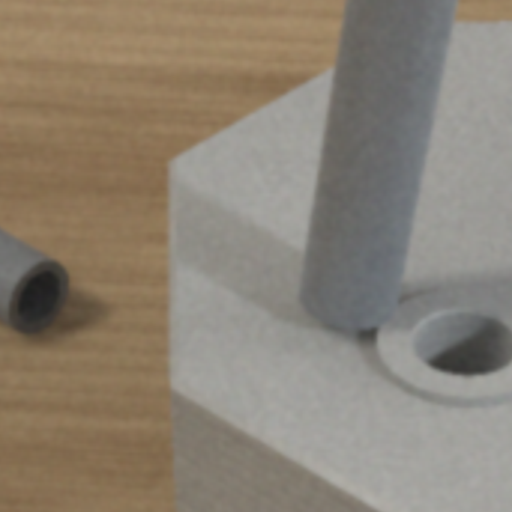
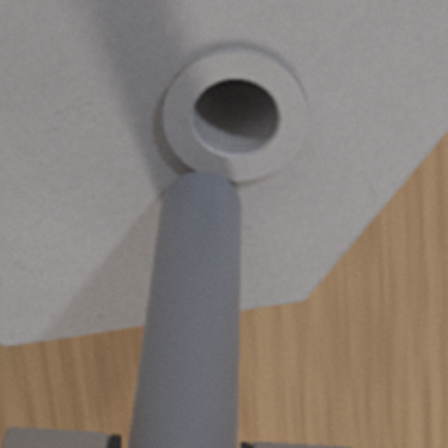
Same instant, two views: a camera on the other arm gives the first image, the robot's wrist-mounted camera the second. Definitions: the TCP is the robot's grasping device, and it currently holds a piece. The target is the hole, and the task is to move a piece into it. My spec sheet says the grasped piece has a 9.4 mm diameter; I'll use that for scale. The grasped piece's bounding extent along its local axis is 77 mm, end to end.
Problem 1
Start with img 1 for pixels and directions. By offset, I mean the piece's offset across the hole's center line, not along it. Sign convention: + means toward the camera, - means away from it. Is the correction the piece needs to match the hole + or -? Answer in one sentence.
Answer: The correction is +.
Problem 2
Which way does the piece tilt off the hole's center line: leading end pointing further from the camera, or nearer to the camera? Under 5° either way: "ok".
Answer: ok
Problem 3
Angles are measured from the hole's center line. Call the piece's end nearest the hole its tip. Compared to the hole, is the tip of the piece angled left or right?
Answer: Left.
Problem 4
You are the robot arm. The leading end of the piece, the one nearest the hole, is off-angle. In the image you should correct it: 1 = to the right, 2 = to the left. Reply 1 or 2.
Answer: 1
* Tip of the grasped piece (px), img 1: [347, 298]
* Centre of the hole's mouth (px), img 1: [465, 341]
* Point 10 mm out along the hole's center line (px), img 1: [471, 252]
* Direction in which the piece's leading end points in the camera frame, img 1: [-0.14, 0.71, 0.69]
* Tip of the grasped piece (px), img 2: [201, 208]
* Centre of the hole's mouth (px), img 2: [235, 118]
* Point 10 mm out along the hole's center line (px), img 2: [234, 163]
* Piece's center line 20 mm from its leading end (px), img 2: [195, 291]
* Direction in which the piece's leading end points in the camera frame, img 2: [0.04, -0.29, 0.96]
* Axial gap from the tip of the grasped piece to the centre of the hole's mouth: 0.8 mm
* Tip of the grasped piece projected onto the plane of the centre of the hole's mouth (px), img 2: [201, 205]
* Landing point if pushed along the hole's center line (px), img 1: [347, 305]
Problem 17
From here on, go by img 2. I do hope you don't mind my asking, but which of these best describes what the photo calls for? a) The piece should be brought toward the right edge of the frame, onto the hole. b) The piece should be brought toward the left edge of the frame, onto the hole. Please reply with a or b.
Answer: a
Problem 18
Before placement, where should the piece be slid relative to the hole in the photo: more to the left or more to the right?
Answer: It should be slid more to the right.
